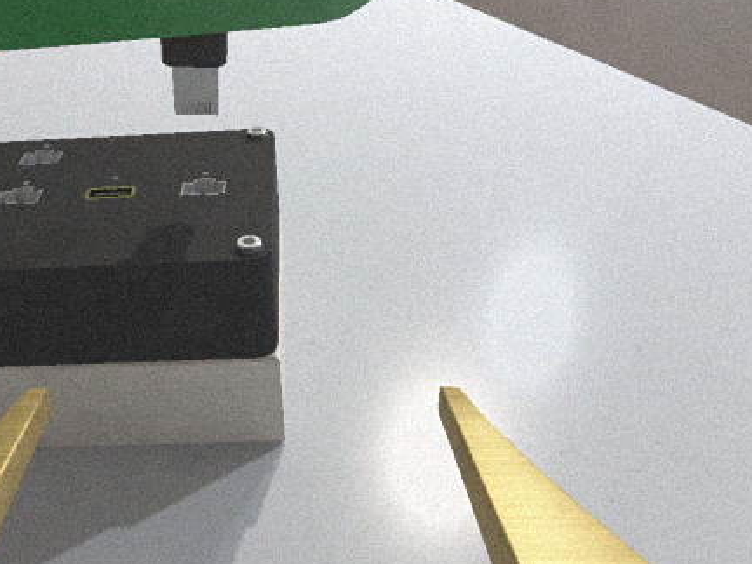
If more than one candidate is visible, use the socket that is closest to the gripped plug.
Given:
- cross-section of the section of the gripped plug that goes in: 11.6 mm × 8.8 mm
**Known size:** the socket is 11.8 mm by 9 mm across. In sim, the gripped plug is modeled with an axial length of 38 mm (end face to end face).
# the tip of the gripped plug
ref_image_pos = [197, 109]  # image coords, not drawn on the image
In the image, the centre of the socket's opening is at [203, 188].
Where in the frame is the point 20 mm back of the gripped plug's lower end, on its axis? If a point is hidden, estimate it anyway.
[194, 38]
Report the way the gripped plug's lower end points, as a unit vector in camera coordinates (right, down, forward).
[-0.02, 0.74, 0.67]
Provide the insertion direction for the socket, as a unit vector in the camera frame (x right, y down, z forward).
[0.07, 0.82, 0.57]
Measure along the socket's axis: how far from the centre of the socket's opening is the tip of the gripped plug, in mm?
23.7 mm
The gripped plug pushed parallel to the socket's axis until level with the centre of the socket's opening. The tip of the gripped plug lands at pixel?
[206, 187]
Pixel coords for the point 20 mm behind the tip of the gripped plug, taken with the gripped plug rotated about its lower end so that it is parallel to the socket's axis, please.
[188, 34]
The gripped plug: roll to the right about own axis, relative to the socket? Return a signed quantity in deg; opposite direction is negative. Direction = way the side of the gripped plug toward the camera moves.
1
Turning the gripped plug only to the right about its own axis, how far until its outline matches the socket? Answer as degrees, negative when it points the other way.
-1
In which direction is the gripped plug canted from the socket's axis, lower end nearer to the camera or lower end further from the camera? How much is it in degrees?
further, 8°
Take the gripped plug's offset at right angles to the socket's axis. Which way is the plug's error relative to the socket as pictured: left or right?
Right
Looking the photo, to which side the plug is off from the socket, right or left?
Right
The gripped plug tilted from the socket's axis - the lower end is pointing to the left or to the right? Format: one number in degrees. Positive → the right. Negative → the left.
-4
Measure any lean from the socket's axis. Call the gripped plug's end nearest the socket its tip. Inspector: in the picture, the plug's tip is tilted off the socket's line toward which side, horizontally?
Left
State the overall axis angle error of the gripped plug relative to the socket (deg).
9°
